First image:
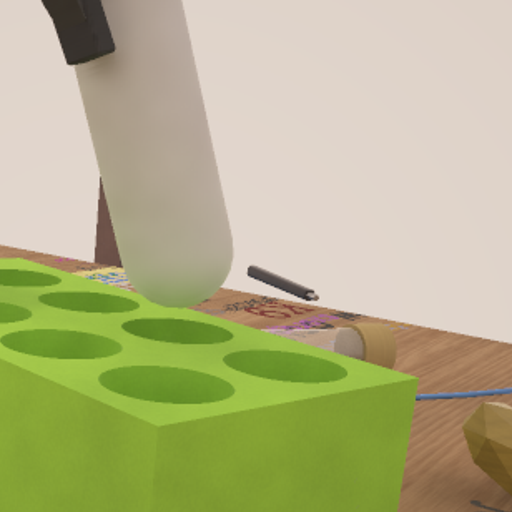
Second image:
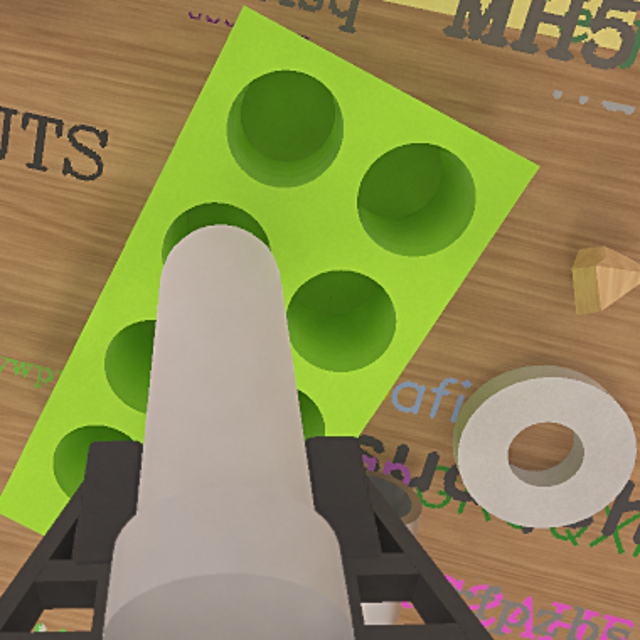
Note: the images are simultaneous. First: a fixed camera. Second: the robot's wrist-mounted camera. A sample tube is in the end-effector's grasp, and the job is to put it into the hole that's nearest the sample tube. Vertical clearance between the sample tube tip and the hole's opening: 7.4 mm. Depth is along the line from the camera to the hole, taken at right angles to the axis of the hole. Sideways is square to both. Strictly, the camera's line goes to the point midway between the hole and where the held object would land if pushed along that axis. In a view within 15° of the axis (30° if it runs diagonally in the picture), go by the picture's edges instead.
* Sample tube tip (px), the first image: (189, 304)
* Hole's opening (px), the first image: (177, 330)
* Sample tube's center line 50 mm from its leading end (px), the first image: (142, 100)
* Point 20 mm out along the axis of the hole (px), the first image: (184, 251)
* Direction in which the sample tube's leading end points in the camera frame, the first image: [0.23, 0.93, 0.27]
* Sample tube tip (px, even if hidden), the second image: (220, 253)
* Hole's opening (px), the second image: (216, 256)
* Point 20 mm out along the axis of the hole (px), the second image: (206, 280)
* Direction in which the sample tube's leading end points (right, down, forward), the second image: [-0.01, -0.54, 0.84]
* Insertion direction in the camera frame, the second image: [0.11, -0.27, 0.96]
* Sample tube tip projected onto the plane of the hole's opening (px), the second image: (223, 245)
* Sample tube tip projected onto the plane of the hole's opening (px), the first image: (186, 333)
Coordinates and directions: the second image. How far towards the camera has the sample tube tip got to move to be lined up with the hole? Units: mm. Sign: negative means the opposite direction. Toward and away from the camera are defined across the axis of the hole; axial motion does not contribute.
-3
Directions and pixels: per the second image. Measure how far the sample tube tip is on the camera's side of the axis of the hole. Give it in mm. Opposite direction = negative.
3
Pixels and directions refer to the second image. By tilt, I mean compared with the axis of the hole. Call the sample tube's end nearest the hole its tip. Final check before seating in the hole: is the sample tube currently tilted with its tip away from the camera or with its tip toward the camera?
It is tilted with its tip 14° toward the camera.
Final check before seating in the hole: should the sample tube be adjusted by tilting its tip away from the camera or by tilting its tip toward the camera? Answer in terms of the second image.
It should be adjusted by tilting its tip 14° away from the camera.
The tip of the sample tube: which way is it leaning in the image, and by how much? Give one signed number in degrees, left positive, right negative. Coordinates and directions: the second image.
12°
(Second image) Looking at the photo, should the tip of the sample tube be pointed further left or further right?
It should be pointed further right.
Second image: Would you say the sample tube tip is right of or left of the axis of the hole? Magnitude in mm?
Right, 1 mm
